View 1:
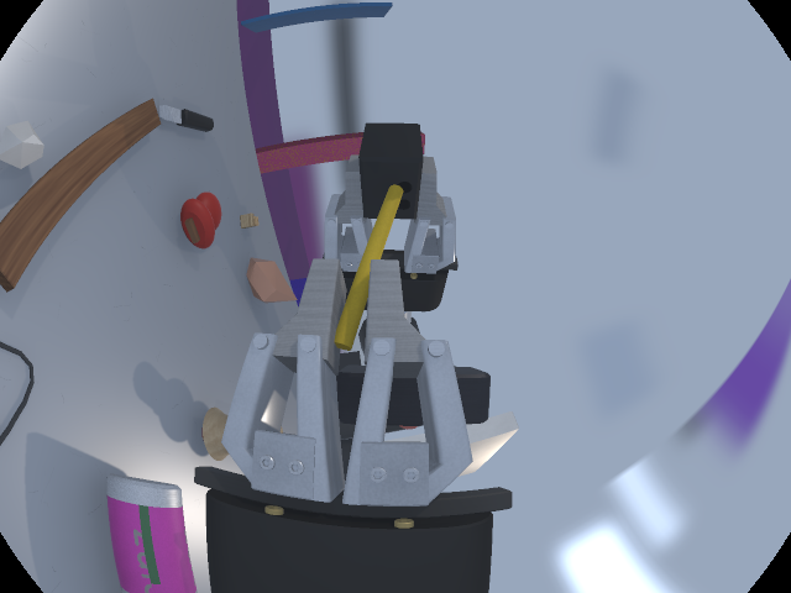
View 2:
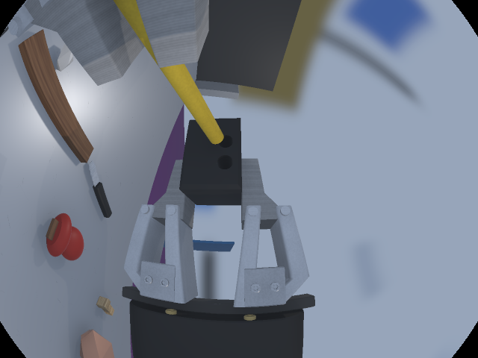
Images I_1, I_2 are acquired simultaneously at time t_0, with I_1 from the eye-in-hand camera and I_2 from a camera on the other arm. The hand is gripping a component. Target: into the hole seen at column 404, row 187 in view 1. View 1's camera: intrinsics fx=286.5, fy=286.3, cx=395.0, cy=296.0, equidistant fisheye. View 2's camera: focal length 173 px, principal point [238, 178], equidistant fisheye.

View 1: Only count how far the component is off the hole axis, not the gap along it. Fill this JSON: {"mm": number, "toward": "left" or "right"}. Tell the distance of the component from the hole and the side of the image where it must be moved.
{"mm": 4, "toward": "right"}
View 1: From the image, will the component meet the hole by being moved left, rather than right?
No
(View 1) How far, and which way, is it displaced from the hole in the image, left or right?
4 mm left
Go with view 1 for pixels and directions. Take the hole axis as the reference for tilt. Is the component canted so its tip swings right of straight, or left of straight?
Right
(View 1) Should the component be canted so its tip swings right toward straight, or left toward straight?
Left
